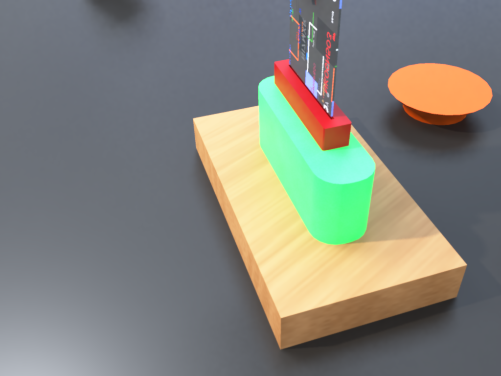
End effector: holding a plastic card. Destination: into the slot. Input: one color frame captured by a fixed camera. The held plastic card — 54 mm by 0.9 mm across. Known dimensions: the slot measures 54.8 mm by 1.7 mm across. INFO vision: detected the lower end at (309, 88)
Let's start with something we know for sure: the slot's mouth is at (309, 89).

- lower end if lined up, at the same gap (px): (309, 89)
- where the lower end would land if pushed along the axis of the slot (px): (309, 88)
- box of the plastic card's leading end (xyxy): [289, 64, 331, 115]
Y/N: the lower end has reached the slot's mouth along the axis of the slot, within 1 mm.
yes
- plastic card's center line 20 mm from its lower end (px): (311, 51)
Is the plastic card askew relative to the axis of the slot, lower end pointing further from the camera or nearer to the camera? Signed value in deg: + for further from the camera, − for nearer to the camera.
0
